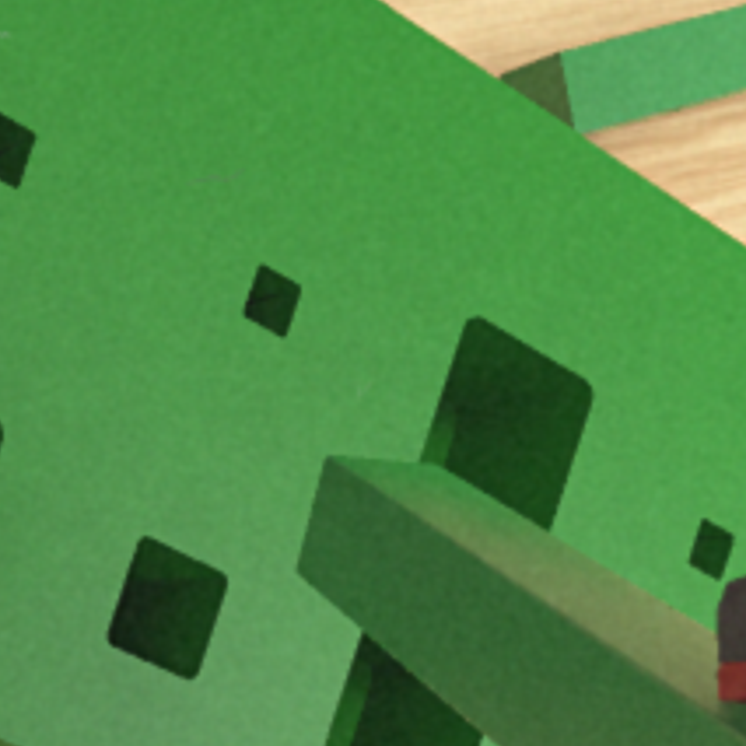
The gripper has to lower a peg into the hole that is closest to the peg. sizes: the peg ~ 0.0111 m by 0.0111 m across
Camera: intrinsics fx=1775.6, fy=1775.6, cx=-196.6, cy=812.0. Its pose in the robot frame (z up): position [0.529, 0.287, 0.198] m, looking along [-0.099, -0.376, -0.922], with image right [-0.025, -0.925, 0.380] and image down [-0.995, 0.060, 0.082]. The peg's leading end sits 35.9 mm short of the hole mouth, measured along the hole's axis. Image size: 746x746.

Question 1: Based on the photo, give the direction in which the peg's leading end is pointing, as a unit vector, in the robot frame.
[0.36, -0.23, -0.90]
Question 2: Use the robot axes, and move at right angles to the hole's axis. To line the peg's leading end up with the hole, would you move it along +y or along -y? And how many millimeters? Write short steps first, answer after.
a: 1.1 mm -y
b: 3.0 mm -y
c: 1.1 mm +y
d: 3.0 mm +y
Move down in the image ≈ 7.2 mm, along [-1.00, -0.05, 0.00]
Move farther from the camera ≈ 2.6 mm, along [0.05, -1.00, 0.00]
y: 7.2 × -0.05 + 2.6 × -1.0 = -3.0 mm
Answer: b
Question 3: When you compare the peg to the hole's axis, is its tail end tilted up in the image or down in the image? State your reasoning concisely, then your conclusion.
Leading end at [367, 520]
30 mm back along its center line: [535, 641]
If it were straight, that would be at [639, 492]
The difference has a component of 141.7 px down in the image
At about 13.53 px/mm, that's 141.7 / 13.53 = 10.5 mm
Its tail end leans asin(10.5 / 30) = 20° that way, so its leading end points up in the image
Answer: Down
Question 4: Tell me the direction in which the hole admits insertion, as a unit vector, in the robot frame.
[0.00, 0.00, -1.00]
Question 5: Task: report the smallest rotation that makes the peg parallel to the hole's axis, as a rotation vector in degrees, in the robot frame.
[14, 21, 0]
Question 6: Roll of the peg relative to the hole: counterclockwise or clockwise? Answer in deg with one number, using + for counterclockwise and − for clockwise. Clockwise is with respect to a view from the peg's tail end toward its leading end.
19
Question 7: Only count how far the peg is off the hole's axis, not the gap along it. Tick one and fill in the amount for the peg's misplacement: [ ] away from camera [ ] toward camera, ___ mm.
Toward camera, 2.6 mm
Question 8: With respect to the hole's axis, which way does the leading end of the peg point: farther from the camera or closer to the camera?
Farther
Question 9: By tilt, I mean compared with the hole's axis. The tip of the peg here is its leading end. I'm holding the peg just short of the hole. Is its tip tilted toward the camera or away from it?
Away from the camera.
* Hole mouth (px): [168, 609]
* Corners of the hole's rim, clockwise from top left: [140, 532], [231, 576], [195, 683], [103, 642]
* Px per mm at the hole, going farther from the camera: 7.8
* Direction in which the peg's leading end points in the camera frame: [-0.14, -0.45, 0.88]
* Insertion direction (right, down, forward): [-0.38, -0.08, 0.92]
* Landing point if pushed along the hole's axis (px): [145, 543]
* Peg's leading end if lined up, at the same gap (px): [393, 599]
